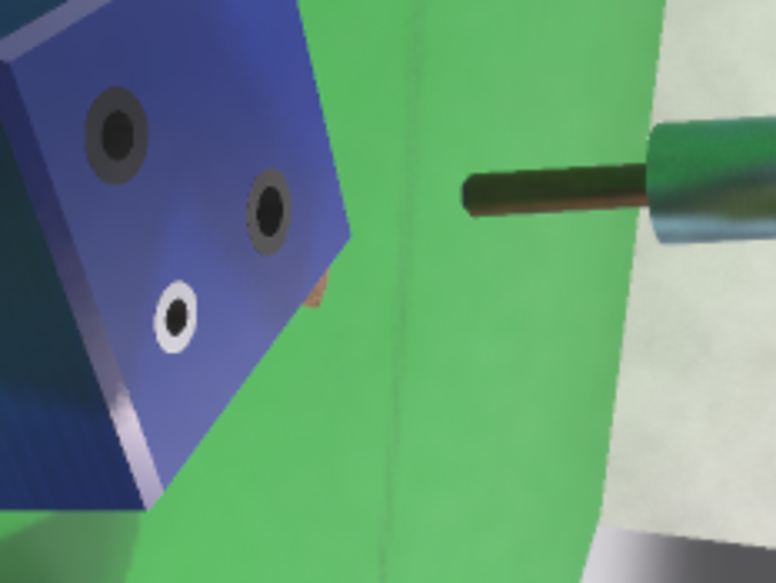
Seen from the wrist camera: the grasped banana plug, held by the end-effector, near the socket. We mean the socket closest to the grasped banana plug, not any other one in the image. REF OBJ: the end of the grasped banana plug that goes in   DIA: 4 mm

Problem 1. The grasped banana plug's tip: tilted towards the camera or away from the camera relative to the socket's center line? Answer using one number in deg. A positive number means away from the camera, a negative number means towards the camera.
5
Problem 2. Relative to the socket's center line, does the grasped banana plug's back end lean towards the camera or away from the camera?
Towards
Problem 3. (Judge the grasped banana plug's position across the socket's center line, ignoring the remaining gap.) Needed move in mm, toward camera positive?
-3 mm
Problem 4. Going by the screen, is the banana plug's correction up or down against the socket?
The correction is up on the screen.
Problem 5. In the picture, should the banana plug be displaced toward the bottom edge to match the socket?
No
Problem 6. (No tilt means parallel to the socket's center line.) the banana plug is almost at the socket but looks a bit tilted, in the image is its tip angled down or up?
its tip is angled down.
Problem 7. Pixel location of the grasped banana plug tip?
[467, 195]
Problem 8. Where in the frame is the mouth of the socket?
[117, 135]
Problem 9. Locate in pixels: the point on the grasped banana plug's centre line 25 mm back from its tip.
[740, 179]
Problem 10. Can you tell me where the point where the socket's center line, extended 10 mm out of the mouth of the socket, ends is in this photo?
[224, 135]
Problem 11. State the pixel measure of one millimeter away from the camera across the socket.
6.9
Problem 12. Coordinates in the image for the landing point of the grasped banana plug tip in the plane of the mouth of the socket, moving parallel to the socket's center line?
[92, 196]
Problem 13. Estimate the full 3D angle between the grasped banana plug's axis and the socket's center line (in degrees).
6 degrees
